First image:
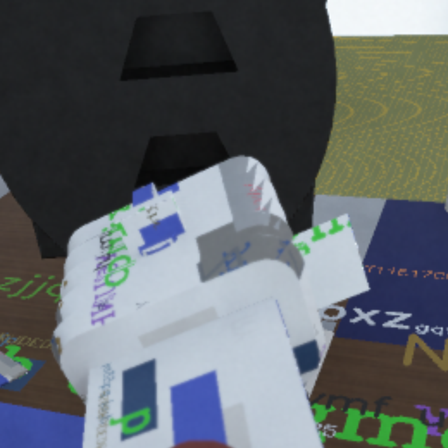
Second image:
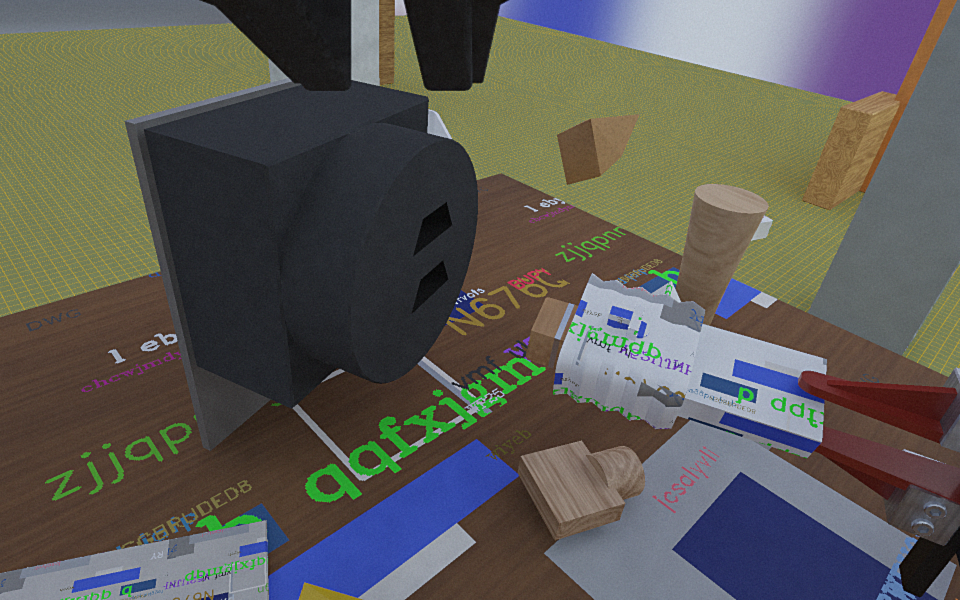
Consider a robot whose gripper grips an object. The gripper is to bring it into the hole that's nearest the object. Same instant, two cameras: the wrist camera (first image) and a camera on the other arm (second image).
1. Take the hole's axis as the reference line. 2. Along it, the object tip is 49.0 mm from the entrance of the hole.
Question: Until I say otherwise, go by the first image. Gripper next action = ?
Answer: Tilt the object's rear end 3° to the left, pivoting on its tip. Roll it 18° clockwise, as seen from its rear end. Move the object 2 mm to the right. Then guide it straight in.
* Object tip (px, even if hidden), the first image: (177, 228)
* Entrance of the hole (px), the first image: (185, 159)
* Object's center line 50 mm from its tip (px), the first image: (189, 339)
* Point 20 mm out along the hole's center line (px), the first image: (185, 184)
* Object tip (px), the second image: (538, 322)
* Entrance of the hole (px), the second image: (431, 283)
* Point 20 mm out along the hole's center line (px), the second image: (474, 297)
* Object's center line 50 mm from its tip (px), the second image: (666, 361)
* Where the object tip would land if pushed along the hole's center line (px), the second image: (429, 285)
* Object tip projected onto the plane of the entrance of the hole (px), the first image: (178, 160)
